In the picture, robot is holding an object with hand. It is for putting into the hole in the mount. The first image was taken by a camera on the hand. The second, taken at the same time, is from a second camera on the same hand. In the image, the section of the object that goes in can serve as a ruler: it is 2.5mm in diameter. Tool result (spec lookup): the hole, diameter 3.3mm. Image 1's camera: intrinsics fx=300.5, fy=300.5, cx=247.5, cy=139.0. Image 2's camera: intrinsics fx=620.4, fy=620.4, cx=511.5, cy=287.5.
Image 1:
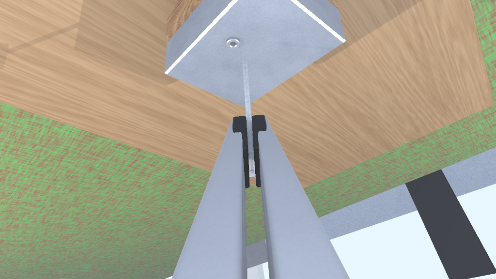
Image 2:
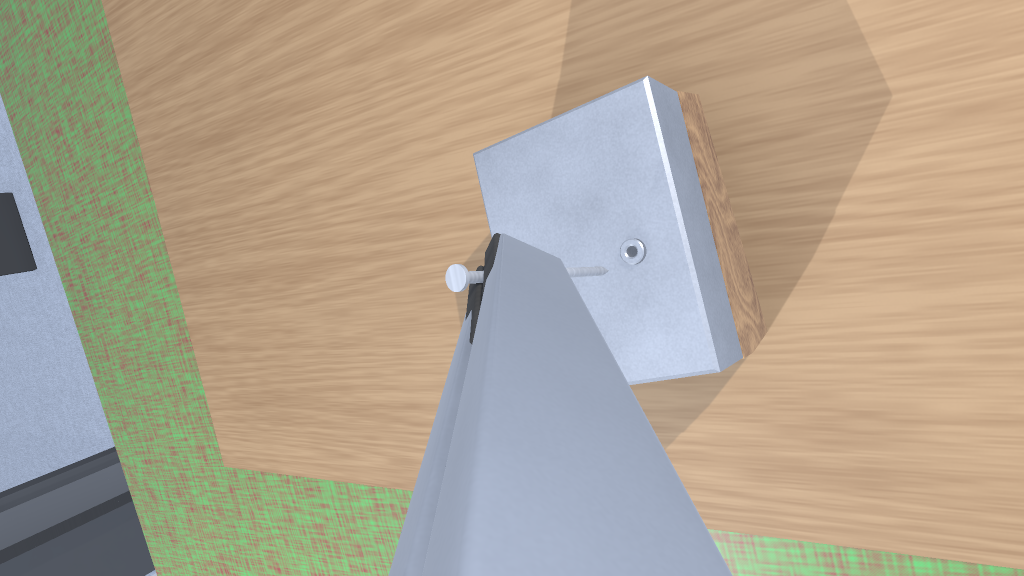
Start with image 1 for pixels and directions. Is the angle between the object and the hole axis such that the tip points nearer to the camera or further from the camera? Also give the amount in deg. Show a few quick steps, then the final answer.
Tip at [244, 57]
50 mm back along its center line: [250, 148]
If it were straight, that would be at [249, 145]
The difference has a component of 2.7 px further from the camera
At about 0.93 px/mm, that's 2.7 / 0.93 = 2.9 mm
Its rear end leans asin(2.9 / 50) = 3° that way, so its tip points nearer to the camera
=> 3 degrees nearer
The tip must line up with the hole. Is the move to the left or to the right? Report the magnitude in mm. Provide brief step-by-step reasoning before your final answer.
Tip at [244, 57], hole at [233, 44]
Gap along the axis ≈ 10.1 mm
Pushed straight in, it lands at [243, 43]
Its miss has a component of 10.6 px to the right
Scale that way ≈ 1.88 px/mm
Offset = 10.6 / 1.88 = 5.6 mm
=> 5.6 mm left
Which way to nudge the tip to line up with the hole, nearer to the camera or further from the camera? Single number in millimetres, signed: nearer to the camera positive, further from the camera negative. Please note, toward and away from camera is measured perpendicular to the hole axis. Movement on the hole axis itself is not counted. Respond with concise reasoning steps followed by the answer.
Image 1: tip at [244, 57], hole at [233, 44]
Image 2: tip at [608, 270], hole at [631, 251]
Let g be the gap along the axis, d the offset away from image 1's camera, and s the offset to the right in image 1
s ≈ 5.7 mm
In image 1 it looks 6.7 mm out along the axis: 0.73 g + 0.69 d - 0.02 s = 6.7
In image 2 it looks 5.0 mm across the axis (down is positive): -0.6 d + 0.8 s = 5.0
Solving: g = 10.0 mm, d = -0.7 mm
=> -0.7
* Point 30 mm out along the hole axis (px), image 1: [234, 91]
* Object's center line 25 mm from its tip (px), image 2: [559, 273]
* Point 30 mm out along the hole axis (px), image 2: [582, 254]
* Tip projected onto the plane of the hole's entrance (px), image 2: [623, 269]
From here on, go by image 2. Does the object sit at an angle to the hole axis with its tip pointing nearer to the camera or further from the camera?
Nearer
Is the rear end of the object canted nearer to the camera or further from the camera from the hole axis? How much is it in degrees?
3 degrees further
